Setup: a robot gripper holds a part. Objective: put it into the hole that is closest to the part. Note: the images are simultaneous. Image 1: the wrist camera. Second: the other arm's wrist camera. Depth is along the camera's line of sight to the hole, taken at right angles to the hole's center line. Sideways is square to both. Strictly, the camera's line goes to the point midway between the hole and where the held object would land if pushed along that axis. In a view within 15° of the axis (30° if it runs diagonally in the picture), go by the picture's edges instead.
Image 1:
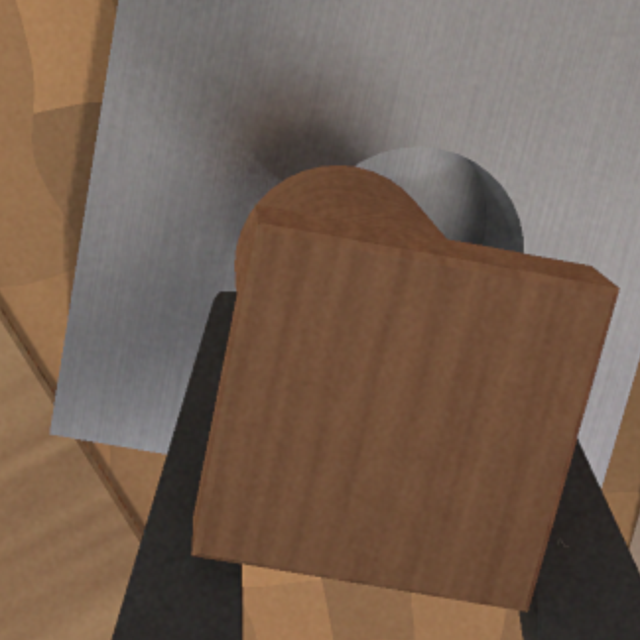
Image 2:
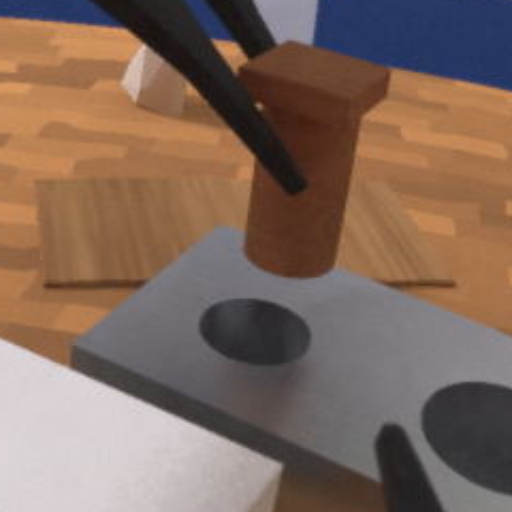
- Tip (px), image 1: (335, 265)
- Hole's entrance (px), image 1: (413, 256)
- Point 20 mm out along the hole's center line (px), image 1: (446, 304)
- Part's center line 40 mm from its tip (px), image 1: (391, 406)
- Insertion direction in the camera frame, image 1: [0.00, -0.26, 0.96]
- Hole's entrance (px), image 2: (255, 330)
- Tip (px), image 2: (289, 253)
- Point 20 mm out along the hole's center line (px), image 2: (267, 252)
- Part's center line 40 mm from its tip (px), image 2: (315, 85)
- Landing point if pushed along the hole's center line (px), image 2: (279, 310)
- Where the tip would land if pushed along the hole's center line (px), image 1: (322, 233)
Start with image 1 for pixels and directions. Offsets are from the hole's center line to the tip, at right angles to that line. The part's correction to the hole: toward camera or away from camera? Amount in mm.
Away from camera, 8 mm.
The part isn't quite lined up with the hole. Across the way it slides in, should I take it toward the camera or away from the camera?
away
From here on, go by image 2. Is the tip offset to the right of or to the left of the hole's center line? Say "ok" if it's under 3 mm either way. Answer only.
Right
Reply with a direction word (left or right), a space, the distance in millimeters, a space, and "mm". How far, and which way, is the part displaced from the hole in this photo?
right 5 mm
